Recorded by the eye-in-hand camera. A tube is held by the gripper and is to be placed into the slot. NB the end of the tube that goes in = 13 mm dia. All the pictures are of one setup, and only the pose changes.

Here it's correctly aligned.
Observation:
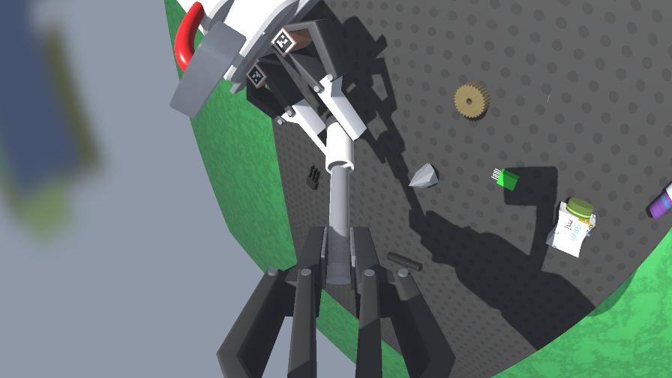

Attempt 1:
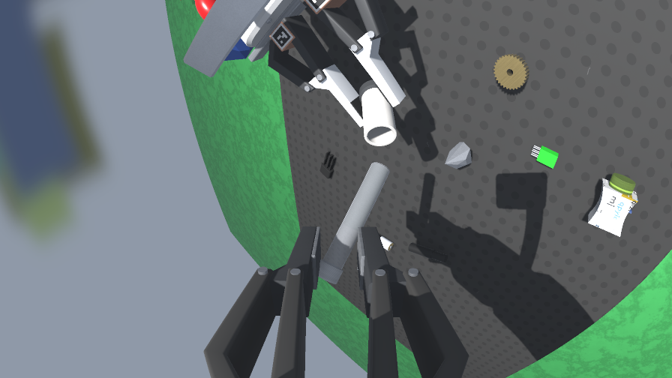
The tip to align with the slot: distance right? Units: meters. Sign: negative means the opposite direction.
0.0017
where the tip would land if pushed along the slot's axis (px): (379, 152)

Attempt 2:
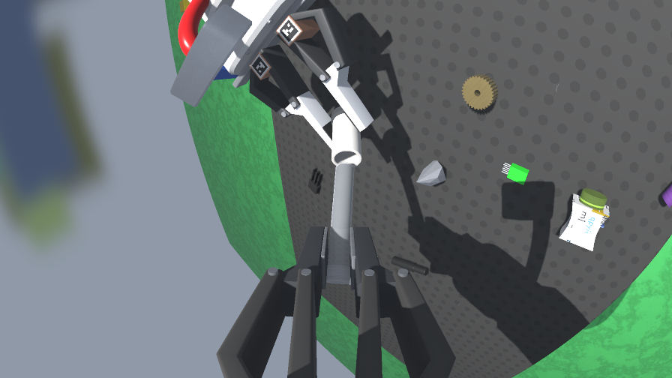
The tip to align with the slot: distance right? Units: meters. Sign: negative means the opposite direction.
0.0011
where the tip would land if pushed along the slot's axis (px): (345, 164)

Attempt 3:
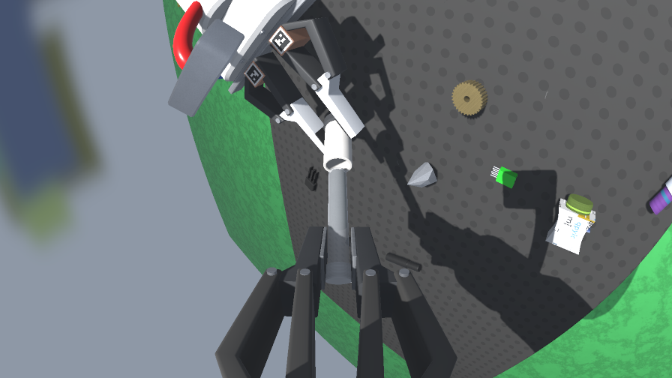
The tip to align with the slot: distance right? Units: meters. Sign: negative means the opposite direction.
0.0002
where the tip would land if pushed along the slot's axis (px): (337, 169)

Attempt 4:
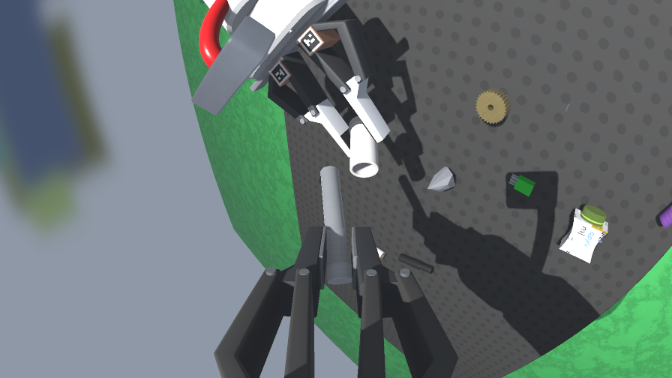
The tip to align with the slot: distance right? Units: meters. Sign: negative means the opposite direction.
0.0253
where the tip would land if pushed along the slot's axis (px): (329, 169)

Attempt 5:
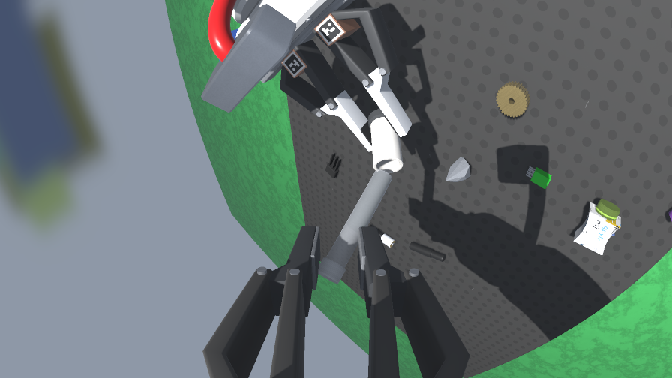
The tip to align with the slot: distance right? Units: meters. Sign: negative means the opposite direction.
0.0037
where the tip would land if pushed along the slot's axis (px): (383, 169)

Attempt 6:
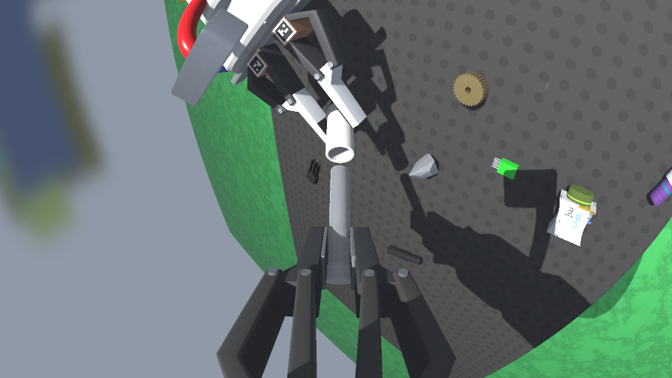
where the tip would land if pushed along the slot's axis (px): (340, 159)

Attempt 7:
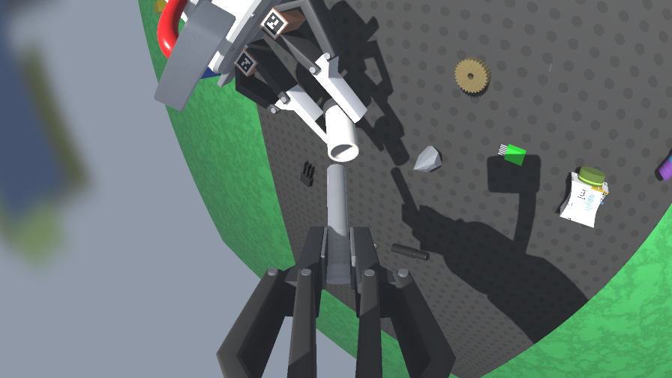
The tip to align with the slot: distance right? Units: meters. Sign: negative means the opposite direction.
0.0062
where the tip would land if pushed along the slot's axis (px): (336, 167)
